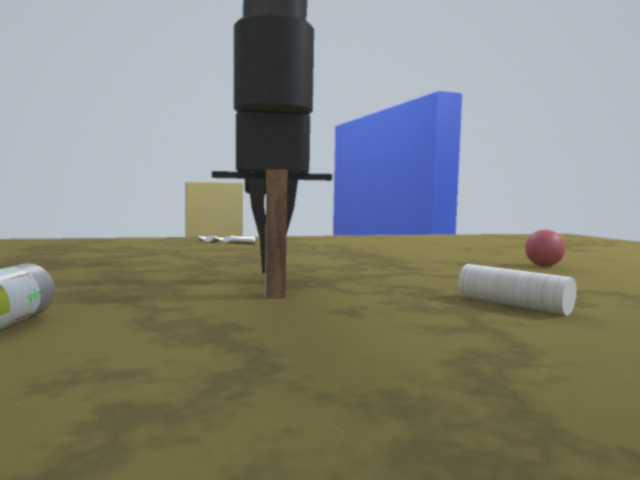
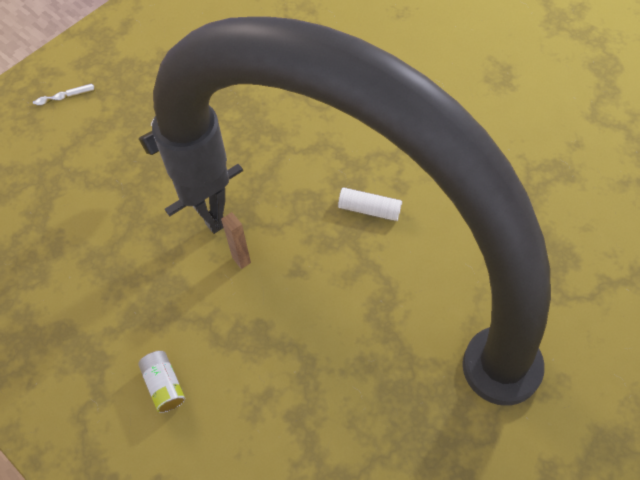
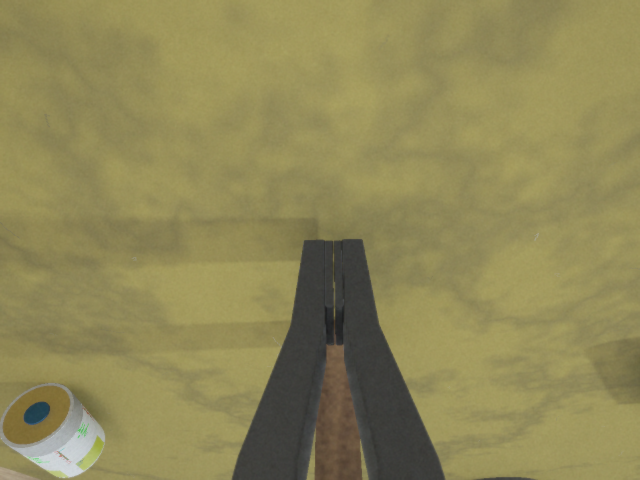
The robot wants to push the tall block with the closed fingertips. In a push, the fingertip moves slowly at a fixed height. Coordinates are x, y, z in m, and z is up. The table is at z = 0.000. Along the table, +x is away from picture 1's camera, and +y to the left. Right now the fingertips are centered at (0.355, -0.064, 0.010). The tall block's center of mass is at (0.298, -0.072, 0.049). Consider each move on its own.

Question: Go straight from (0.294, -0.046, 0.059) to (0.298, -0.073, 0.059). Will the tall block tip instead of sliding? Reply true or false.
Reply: true

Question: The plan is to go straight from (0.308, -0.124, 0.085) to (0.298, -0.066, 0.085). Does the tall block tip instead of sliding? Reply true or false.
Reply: true

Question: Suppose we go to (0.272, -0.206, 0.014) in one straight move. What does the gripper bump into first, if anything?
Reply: The tall block

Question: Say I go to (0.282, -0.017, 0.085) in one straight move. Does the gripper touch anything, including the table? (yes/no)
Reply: no
